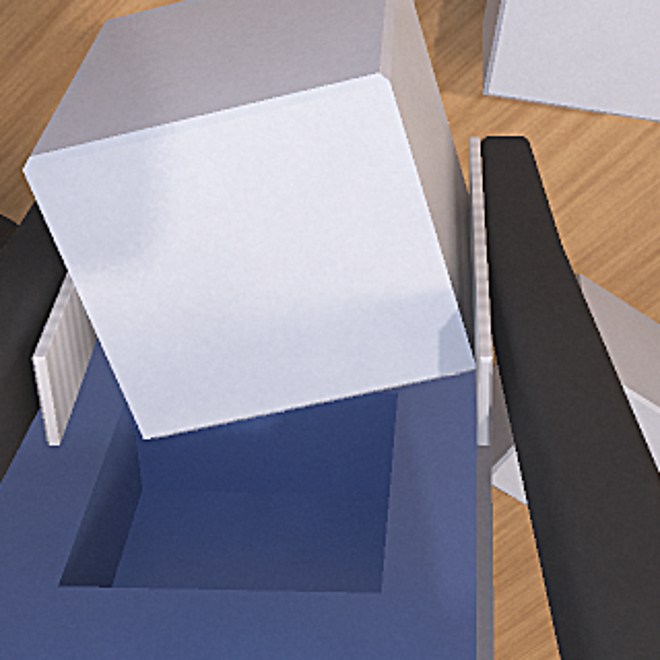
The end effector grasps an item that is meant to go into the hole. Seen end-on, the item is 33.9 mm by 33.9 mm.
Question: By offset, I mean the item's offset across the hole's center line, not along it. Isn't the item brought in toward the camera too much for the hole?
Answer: Yes
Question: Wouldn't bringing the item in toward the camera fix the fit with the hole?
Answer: No
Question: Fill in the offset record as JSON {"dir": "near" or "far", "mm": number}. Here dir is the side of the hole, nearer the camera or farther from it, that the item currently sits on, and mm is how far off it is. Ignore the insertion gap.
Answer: {"dir": "near", "mm": 8.9}
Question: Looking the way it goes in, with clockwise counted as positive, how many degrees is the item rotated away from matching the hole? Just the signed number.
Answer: -2
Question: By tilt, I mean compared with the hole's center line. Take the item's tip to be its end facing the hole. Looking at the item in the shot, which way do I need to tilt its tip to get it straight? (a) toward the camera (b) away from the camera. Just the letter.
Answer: b
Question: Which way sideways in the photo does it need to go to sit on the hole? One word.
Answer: left
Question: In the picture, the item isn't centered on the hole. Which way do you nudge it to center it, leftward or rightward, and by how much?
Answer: Leftward, 10.3 mm
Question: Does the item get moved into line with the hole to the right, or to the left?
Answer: left
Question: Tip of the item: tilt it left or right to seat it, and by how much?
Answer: Left by 15°
